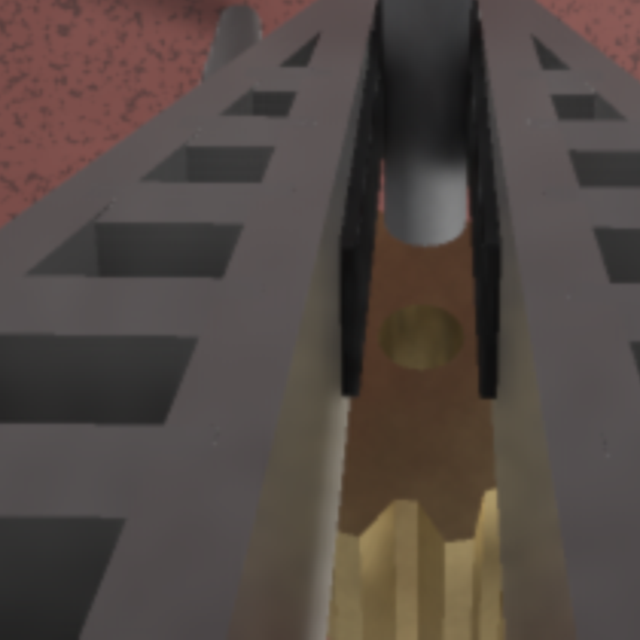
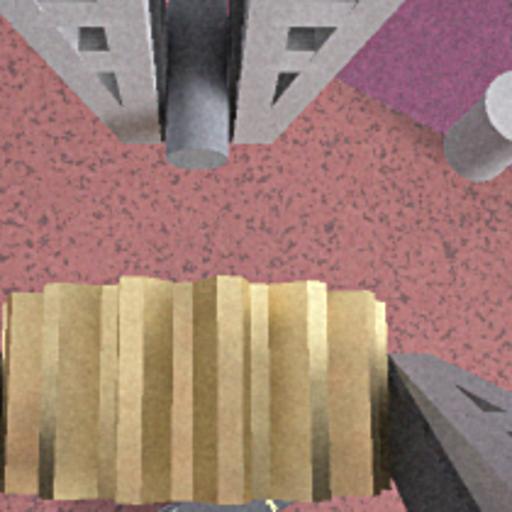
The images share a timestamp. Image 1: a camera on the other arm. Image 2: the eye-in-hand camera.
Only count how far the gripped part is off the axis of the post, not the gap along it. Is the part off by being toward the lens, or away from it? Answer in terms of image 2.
Away from the lens, 4 mm.
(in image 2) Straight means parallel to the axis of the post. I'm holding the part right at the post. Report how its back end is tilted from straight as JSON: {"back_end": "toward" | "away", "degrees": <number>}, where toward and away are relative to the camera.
{"back_end": "away", "degrees": 3}
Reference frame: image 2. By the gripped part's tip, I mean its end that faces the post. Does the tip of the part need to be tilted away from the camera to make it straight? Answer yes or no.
yes
